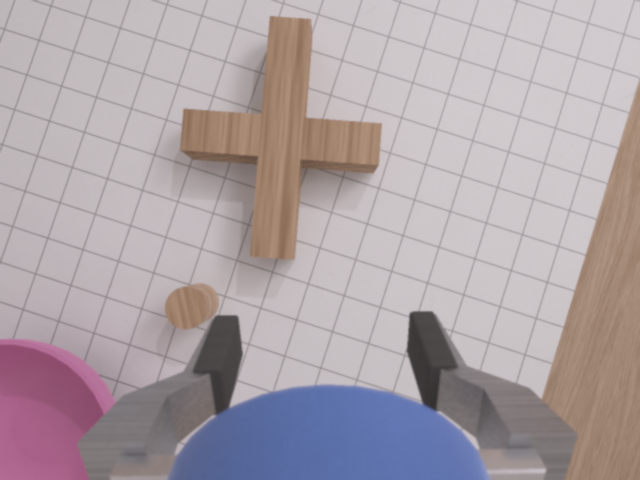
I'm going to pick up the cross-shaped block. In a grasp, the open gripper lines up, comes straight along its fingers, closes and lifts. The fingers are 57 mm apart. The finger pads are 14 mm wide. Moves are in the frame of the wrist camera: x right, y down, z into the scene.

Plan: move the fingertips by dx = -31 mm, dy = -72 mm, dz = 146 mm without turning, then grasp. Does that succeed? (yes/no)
yes

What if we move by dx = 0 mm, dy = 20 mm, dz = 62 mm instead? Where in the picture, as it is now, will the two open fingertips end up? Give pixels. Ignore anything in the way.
(265, 346) and (381, 344)

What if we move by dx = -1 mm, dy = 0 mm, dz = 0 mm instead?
(239, 335) and (405, 332)

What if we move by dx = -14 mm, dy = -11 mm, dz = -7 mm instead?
(192, 307) and (368, 303)

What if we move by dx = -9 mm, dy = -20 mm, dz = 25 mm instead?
(231, 271) and (373, 268)
